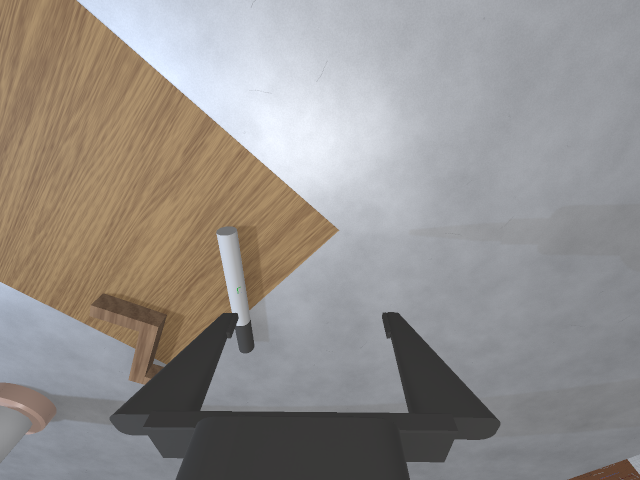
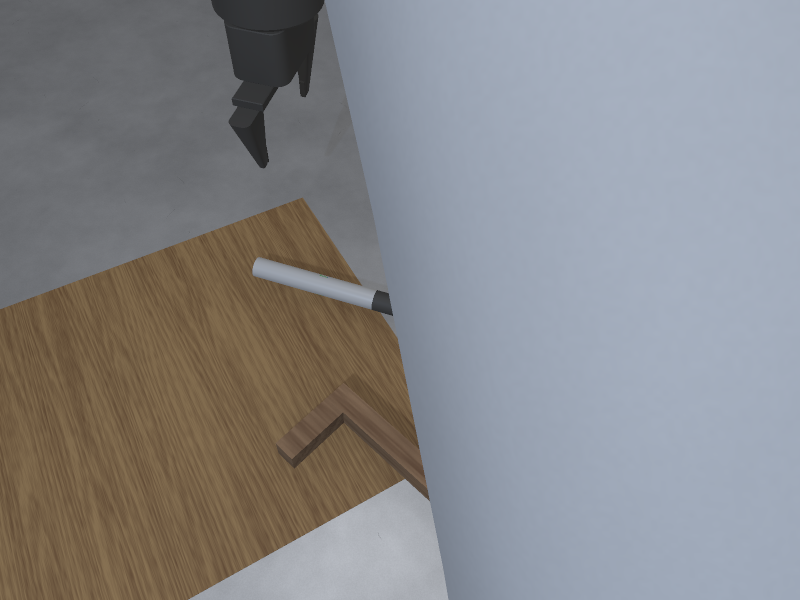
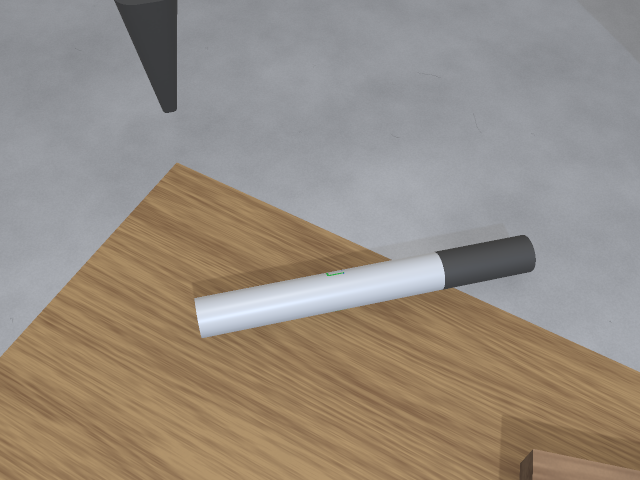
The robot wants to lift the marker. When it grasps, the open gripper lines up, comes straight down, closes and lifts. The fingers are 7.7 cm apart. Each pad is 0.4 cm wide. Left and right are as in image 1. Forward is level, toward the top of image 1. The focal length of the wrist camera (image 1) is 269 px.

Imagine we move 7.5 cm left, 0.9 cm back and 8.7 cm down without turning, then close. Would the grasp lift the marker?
Yes.

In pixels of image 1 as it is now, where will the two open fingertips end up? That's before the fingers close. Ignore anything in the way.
[181, 245] and [271, 244]

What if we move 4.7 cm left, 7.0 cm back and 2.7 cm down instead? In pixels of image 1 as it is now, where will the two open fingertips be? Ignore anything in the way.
[200, 354] and [302, 355]

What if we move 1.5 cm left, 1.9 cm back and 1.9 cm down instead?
[227, 314] and [348, 313]
